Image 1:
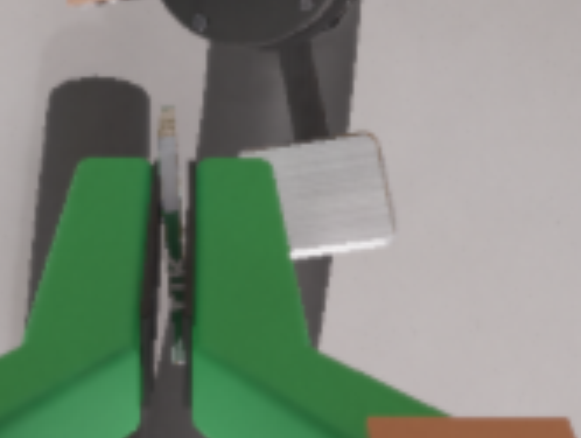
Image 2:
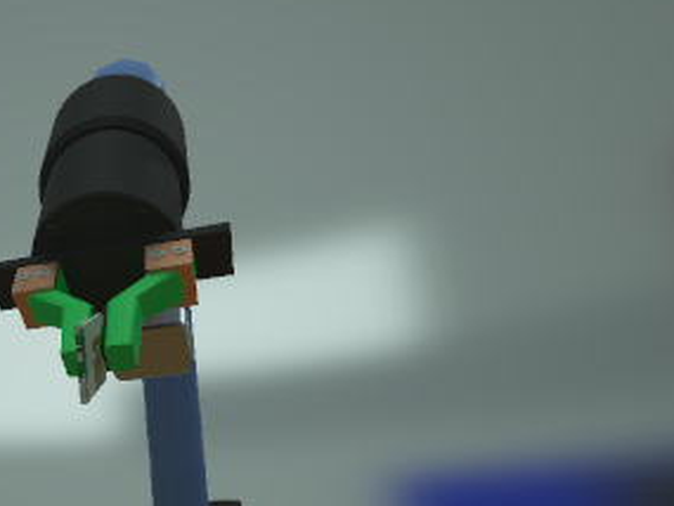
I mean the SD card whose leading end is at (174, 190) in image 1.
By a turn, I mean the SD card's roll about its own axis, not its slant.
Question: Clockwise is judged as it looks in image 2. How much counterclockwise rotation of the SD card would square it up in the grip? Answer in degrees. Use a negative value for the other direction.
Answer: 5
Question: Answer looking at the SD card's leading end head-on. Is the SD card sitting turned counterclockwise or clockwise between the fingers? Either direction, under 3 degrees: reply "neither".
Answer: clockwise
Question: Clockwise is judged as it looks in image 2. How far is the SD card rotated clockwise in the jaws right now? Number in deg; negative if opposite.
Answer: 5
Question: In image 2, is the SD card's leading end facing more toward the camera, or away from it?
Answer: toward
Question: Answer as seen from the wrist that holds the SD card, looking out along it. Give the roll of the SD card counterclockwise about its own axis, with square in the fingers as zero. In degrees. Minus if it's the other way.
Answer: 5
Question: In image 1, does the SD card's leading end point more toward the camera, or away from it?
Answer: away
